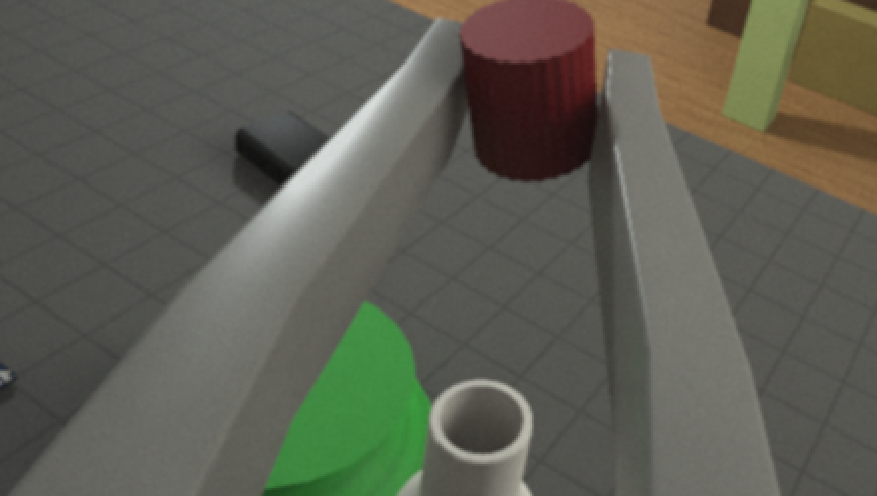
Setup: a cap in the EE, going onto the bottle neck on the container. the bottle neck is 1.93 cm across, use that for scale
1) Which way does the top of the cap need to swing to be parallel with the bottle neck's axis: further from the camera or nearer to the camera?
further
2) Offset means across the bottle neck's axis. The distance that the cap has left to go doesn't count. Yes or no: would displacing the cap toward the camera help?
Yes
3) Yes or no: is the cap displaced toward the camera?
No
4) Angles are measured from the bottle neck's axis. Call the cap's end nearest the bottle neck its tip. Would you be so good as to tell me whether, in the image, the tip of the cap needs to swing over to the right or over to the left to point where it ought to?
It needs to swing 12° over to the left.
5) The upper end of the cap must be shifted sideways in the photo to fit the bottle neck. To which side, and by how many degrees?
Right, 12°
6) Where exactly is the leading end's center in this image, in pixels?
x=536, y=142
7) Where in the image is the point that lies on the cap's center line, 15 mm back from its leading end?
x=531, y=83
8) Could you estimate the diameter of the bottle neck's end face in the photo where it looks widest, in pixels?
103 px
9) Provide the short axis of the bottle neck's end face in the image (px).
83 px
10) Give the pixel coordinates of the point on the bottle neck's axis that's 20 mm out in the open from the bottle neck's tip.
x=495, y=338
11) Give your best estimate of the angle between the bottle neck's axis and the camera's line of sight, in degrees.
42°
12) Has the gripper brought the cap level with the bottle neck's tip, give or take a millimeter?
no
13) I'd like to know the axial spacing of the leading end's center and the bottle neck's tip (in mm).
37 mm
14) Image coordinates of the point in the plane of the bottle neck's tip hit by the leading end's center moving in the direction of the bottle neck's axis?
x=513, y=278
